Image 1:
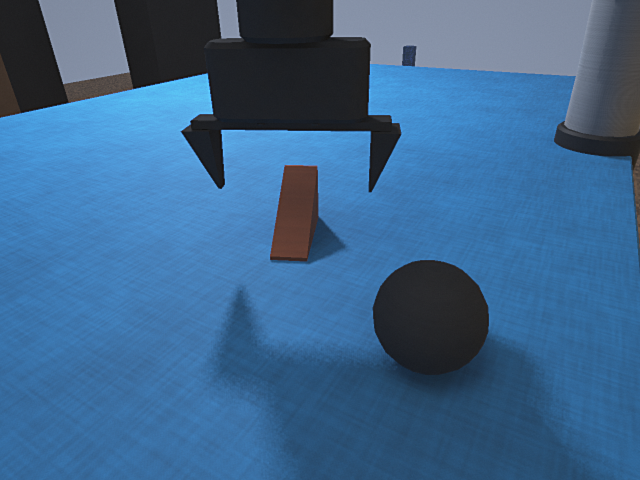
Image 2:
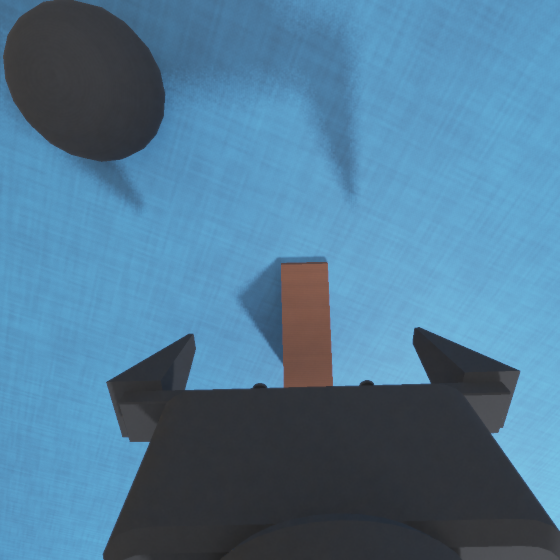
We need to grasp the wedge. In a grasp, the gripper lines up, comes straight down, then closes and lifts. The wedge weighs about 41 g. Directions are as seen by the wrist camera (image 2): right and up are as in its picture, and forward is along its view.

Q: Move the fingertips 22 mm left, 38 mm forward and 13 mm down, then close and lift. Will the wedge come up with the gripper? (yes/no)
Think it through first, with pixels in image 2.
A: Open fingertips: (173, 352) and (348, 347)
Their height above the table: 16 mm
Way in: clear.
The fingers overlap it by 18 mm from their tips.
Width at the pads: 26 mm
Once gripped, the pads press on it head-on.
Weight: about 41 g
Center of mass: (305, 346), 1 mm horizontally from the middle of where it's gripped
The pads can hold that.
Answer: yes
